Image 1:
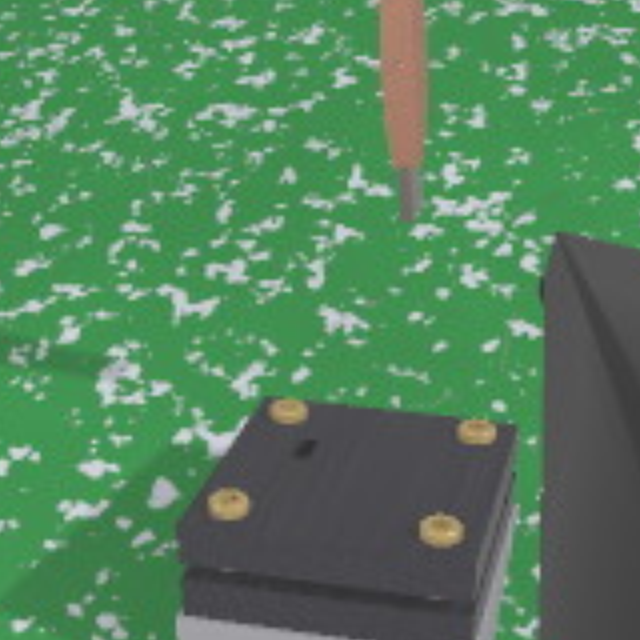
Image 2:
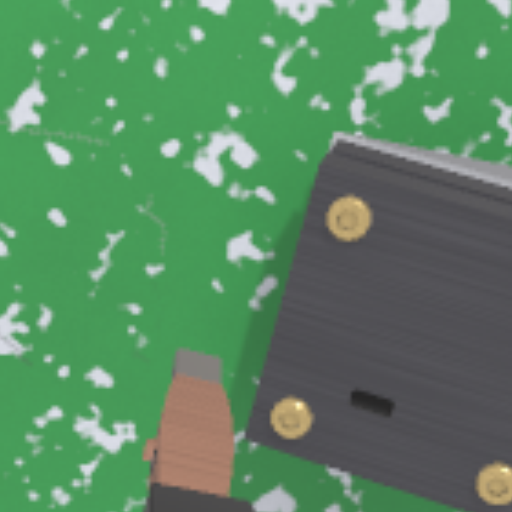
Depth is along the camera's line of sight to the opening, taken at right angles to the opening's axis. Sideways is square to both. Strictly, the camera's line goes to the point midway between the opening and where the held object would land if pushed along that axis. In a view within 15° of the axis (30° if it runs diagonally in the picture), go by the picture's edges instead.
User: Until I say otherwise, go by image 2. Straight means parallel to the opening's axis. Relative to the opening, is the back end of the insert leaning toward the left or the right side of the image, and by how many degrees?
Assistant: Toward the right side, 13 degrees
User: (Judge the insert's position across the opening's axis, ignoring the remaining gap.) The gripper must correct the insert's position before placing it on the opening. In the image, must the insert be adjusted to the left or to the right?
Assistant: To the right
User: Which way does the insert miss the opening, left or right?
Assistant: left
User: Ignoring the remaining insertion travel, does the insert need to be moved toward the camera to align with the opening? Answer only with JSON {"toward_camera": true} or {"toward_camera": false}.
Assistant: {"toward_camera": false}
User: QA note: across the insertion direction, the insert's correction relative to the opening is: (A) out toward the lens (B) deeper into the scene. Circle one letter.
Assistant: B
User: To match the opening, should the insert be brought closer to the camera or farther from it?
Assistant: Farther
